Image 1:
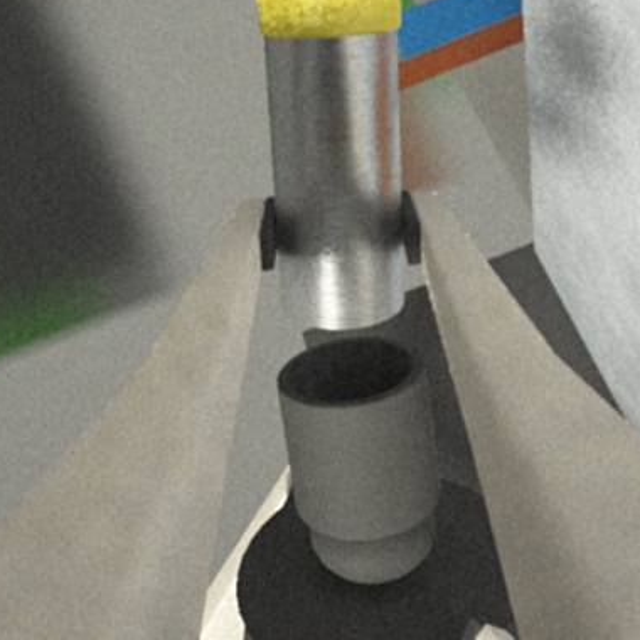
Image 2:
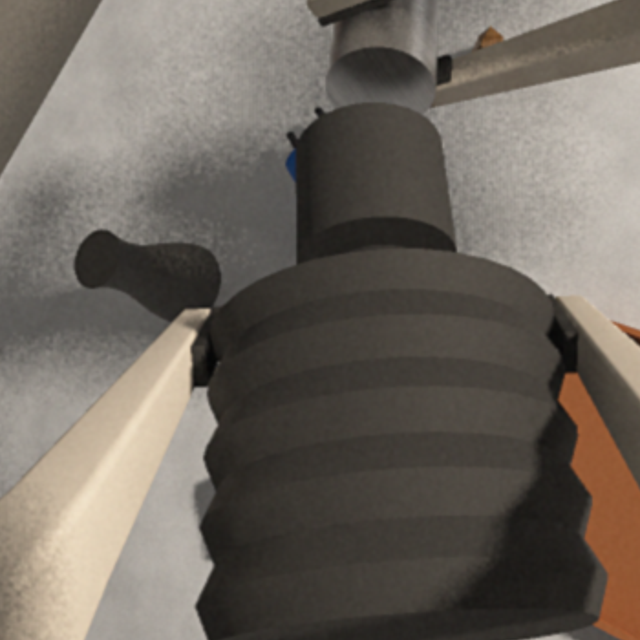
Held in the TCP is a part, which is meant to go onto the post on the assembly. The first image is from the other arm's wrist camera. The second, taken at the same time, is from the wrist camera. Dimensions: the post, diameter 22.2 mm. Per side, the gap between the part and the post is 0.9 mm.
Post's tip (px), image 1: (342, 299)
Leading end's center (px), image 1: (350, 368)
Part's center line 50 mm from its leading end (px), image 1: (384, 607)
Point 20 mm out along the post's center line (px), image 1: (347, 397)
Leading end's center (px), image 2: (368, 151)
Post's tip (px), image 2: (380, 89)
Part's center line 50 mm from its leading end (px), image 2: (387, 399)
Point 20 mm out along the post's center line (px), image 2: (373, 165)
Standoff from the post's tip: 15.1 mm
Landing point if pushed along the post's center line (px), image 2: (374, 95)
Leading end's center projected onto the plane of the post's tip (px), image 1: (346, 294)
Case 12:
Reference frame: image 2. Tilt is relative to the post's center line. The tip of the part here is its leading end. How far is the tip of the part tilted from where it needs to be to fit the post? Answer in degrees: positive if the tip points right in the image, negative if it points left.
-7°
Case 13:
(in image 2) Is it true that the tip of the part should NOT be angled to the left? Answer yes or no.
yes
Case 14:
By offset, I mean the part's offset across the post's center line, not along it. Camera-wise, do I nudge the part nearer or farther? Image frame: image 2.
nearer
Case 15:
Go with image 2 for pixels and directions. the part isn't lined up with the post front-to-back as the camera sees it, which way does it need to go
forward, toward the camera
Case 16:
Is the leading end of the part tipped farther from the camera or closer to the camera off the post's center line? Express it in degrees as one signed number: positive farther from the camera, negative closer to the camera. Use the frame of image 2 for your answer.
-2
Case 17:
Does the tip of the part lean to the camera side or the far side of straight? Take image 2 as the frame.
It leans to the camera side, by 2°.
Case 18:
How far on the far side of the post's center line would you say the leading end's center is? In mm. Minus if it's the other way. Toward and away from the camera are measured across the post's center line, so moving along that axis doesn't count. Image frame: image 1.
1.9
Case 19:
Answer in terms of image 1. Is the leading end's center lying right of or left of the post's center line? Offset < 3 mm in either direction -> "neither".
neither
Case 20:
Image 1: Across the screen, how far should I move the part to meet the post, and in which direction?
0.8 mm to the left
